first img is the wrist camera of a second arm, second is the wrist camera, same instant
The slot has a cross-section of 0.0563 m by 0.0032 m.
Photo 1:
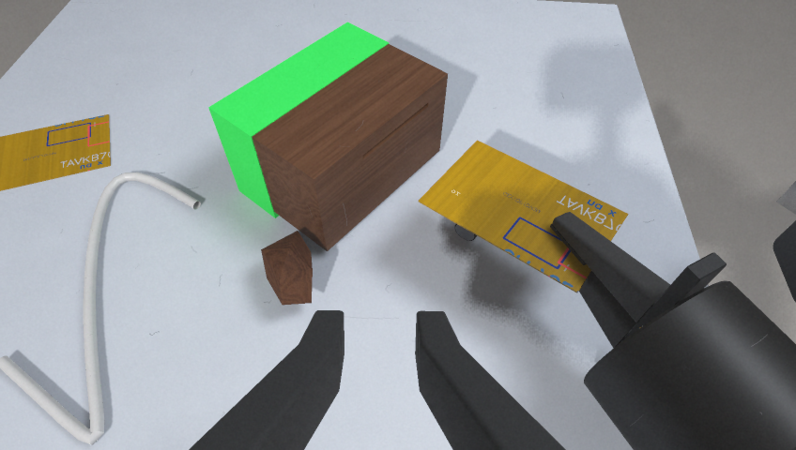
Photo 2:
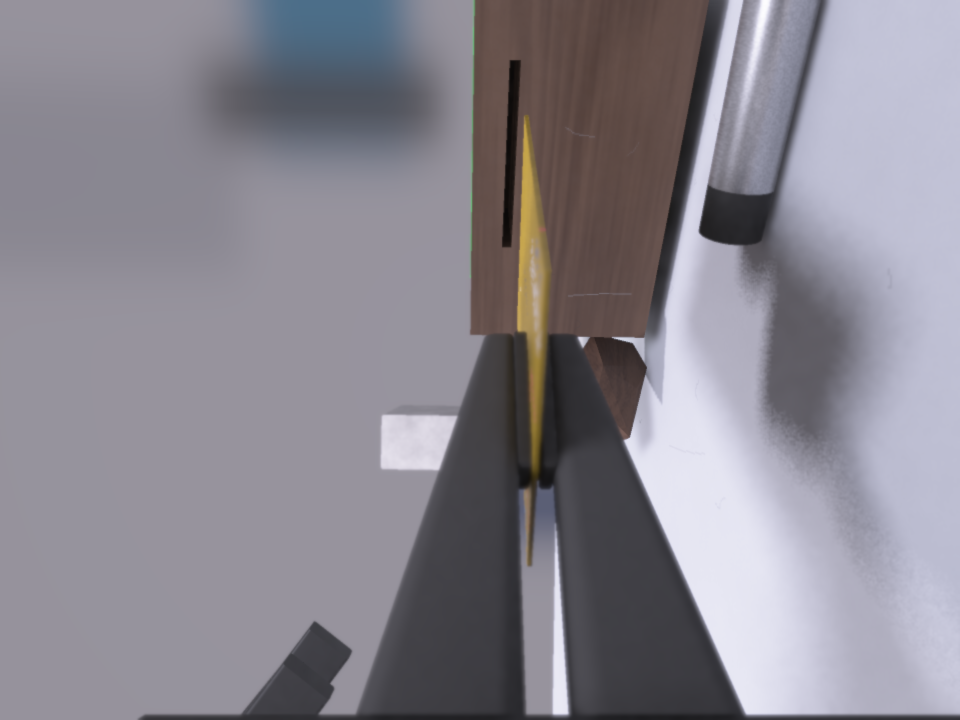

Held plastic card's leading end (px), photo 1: (448, 169)
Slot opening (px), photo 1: (397, 129)
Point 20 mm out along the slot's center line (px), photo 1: (425, 146)
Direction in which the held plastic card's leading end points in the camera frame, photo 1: [-0.79, -0.48, 0.39]
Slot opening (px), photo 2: (510, 161)
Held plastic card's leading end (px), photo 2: (522, 225)
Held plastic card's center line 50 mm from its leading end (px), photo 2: (528, 320)
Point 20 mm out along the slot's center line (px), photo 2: (513, 184)
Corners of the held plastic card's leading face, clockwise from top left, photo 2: (524, 121), (528, 121), (520, 313), (517, 313)
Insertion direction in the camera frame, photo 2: [0.00, -0.57, 0.82]
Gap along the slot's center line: 39 mm
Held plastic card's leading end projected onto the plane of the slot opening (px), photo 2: (515, 175)
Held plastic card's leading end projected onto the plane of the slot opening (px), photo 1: (392, 136)

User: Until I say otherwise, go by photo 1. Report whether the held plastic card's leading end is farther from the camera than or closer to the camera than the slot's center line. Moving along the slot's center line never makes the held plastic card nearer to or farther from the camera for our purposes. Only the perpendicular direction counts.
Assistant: Closer

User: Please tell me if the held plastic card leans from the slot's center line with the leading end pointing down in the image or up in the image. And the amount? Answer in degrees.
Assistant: Down, 2.5°

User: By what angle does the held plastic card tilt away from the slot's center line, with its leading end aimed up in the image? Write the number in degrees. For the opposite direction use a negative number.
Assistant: -2.5

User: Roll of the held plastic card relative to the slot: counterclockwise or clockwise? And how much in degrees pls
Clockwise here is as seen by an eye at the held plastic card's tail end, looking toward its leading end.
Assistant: Counterclockwise, 1.1°

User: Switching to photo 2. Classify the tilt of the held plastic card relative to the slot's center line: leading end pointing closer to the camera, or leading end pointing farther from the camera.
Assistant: Farther
